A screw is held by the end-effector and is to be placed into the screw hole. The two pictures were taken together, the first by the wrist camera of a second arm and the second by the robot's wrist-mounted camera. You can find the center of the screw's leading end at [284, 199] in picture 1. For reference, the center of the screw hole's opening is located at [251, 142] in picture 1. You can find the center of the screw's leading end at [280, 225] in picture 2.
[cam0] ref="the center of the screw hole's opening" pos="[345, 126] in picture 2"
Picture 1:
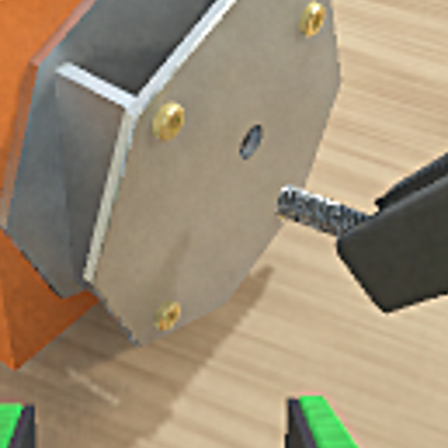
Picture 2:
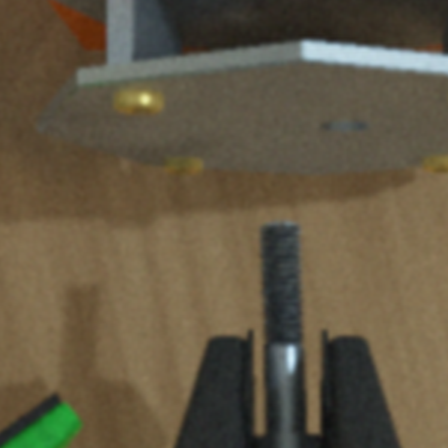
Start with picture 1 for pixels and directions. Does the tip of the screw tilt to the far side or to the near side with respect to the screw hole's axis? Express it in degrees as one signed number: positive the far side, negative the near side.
+3

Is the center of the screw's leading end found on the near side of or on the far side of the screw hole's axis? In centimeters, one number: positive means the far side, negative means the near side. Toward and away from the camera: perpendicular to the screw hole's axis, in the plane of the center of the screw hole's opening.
-0.6

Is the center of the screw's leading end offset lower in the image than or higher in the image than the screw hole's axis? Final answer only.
Lower

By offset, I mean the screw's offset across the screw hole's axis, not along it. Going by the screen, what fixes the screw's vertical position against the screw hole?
Bring it higher

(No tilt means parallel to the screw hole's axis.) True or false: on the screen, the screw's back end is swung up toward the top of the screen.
True

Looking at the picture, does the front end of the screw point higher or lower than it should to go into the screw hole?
lower
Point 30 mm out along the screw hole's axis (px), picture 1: [388, 211]
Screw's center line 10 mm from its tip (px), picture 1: [333, 218]
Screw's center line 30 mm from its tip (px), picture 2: [286, 443]
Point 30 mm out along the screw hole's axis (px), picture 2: [346, 342]
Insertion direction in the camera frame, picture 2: [0.00, -1.00, 0.06]
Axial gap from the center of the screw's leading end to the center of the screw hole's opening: 1.4 cm
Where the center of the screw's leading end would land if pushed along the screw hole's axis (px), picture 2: [280, 127]
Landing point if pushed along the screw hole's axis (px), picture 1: [222, 167]

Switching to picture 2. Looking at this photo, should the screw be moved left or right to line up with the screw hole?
It should be moved right.

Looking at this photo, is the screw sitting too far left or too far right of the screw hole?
It's sitting too far left.
